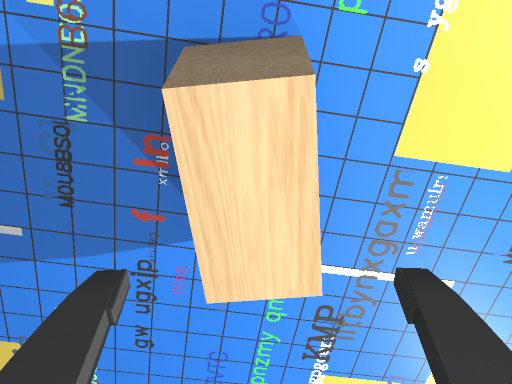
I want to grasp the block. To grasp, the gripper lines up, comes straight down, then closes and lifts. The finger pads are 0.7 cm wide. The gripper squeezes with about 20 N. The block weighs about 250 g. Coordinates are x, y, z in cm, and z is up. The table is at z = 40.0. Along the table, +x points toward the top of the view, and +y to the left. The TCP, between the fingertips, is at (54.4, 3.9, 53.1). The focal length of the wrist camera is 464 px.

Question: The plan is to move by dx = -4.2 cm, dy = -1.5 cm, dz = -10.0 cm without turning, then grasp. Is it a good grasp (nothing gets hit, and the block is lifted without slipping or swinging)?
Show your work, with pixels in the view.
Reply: Open fingertips: (213, 210) and (363, 209)
Their height above the table: 3.1 cm
Way in: a finger hits the block at (204, 243).
Answer: No.

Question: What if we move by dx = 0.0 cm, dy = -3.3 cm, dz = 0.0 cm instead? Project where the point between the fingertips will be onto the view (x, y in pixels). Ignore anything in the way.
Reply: (371, 276)

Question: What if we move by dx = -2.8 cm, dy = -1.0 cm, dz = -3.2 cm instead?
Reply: (285, 274)

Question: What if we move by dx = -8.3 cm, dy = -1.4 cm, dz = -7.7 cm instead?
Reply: (285, 297)
